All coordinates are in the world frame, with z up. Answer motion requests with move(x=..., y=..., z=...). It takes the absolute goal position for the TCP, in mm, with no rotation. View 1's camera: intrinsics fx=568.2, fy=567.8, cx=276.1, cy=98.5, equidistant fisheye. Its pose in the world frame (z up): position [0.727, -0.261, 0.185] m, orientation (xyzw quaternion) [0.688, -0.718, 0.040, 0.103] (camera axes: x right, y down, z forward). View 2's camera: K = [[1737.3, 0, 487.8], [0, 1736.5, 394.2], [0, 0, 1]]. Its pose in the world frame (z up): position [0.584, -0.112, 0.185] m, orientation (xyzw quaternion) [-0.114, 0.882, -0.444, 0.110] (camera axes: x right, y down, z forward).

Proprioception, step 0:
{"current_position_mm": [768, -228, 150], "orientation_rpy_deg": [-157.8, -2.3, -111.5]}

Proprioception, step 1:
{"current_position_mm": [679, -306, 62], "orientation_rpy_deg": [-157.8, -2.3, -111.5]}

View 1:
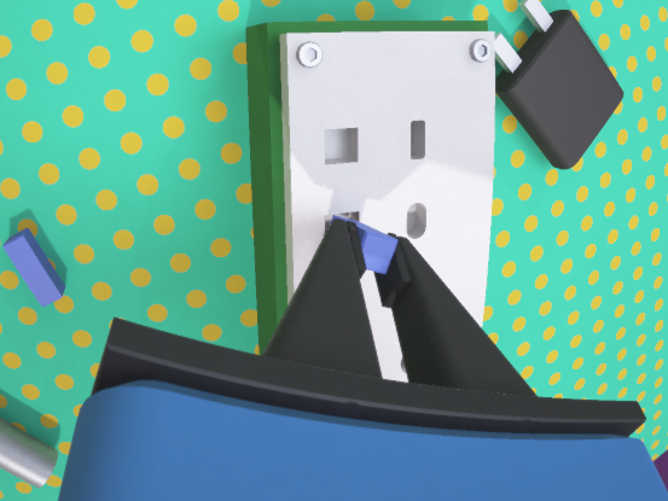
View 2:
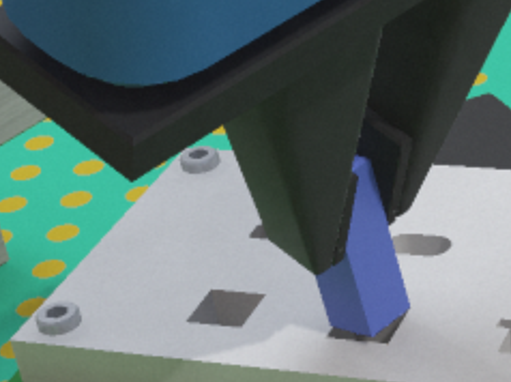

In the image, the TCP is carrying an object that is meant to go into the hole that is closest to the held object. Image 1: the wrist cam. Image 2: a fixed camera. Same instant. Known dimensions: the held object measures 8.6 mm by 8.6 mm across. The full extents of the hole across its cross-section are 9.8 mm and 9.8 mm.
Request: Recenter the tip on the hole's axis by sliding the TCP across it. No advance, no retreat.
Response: move(x=680, y=-306, z=62)

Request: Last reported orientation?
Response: [-157.8, -2.3, -111.5]

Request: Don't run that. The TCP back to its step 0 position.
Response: move(x=768, y=-228, z=150)
